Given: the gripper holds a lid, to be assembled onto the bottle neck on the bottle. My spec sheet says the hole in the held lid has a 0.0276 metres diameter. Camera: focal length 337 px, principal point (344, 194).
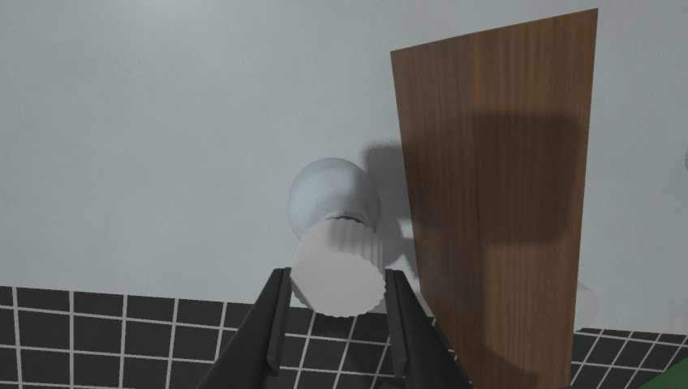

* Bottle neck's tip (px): (343, 241)
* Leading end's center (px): (341, 252)
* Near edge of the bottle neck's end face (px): (336, 212)
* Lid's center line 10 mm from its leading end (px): (339, 272)
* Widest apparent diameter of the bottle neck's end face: 64 px
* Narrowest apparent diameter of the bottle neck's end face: 56 px
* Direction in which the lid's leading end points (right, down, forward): [0.09, -0.55, 0.83]
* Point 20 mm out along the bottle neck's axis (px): (351, 268)
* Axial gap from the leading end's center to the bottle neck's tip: 8.0 mm
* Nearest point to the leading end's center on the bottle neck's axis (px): (346, 251)
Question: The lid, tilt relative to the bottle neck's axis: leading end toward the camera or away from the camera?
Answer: Toward
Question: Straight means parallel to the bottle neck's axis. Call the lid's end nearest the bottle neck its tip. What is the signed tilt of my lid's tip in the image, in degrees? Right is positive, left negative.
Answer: 15°
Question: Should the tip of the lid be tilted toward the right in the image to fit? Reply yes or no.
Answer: no
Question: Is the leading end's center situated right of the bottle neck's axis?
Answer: No
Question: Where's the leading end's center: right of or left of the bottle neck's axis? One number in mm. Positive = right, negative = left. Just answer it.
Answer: -1.9
